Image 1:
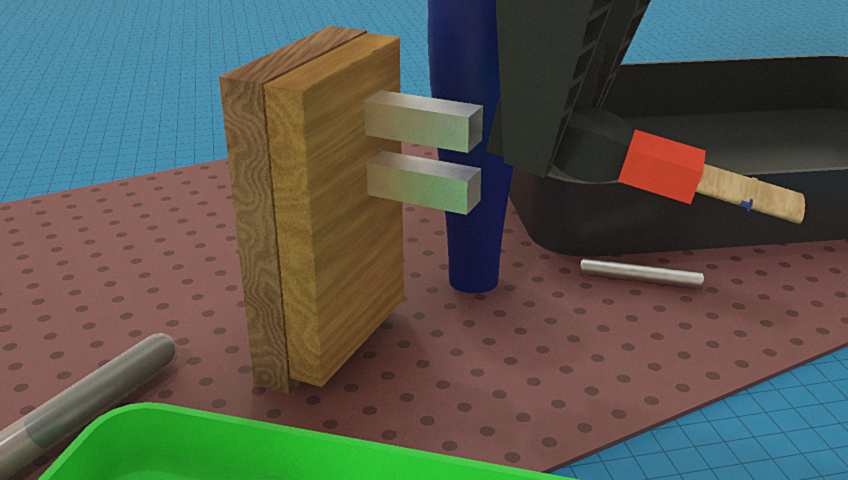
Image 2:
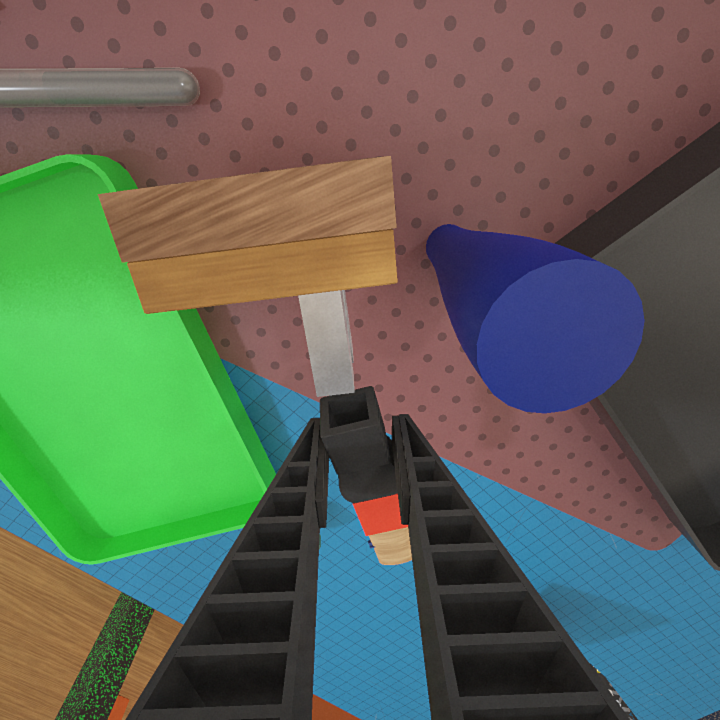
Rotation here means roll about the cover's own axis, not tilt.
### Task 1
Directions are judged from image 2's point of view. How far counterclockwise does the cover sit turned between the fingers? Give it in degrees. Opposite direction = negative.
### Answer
4

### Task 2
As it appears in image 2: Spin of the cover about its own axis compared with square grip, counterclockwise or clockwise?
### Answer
Counterclockwise

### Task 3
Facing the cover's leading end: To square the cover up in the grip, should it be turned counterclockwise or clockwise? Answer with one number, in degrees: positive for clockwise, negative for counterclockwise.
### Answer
4

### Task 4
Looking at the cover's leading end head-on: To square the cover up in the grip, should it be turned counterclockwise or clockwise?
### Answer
Clockwise
